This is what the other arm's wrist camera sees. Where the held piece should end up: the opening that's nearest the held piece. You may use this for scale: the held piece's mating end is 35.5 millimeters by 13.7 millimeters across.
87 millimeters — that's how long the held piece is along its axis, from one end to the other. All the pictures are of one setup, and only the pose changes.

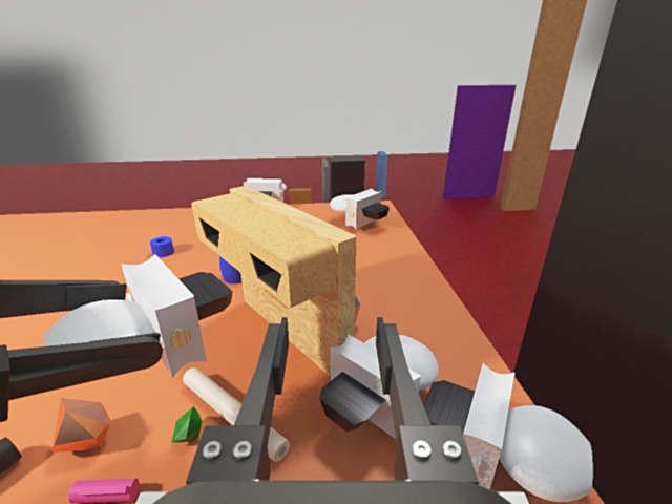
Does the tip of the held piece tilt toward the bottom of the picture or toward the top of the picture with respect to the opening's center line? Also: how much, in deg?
0.0°

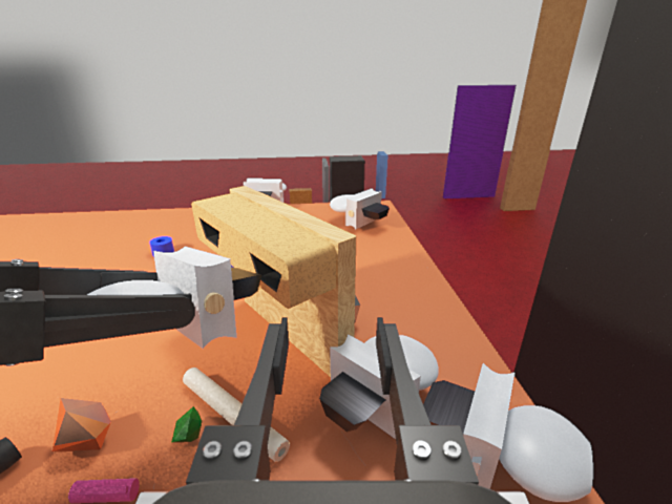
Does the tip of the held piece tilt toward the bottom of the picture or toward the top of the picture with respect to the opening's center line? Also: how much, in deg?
down, 7.4°

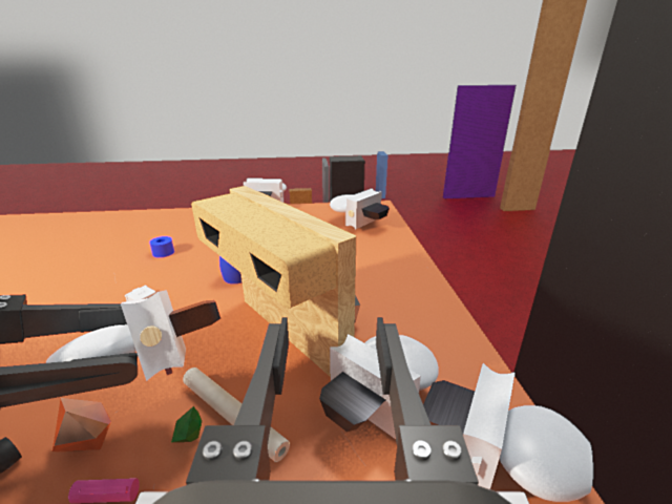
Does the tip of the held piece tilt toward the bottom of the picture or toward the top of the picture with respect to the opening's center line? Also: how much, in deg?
down, 2.7°

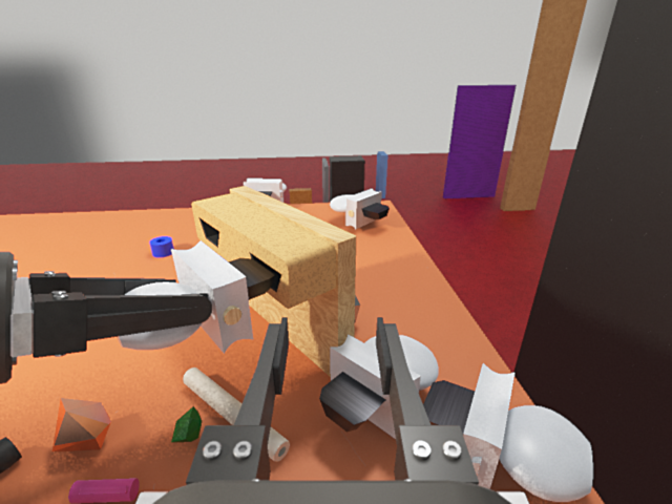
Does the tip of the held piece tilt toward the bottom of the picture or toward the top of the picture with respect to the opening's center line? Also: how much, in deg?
0.0°

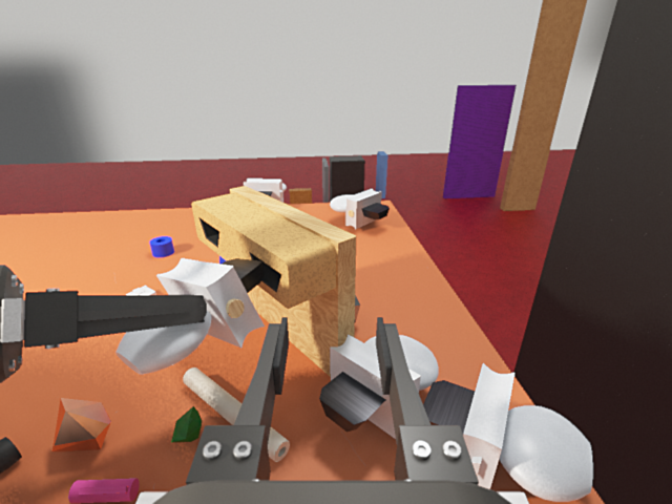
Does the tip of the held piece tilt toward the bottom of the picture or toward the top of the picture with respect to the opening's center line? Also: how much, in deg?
up, 16.8°

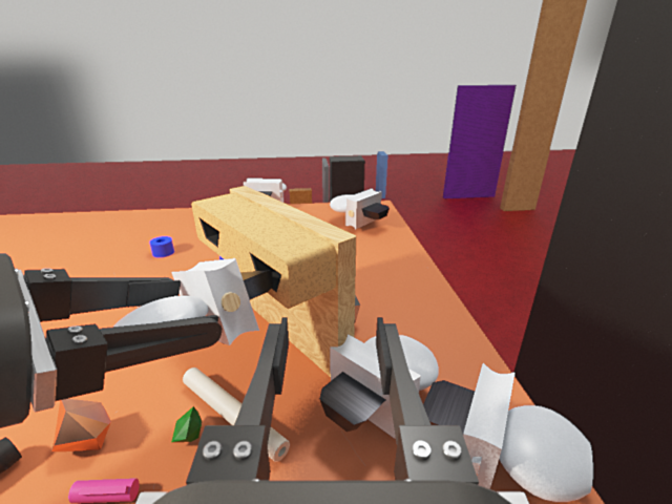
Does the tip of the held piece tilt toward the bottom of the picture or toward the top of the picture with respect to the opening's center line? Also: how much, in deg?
up, 1.4°
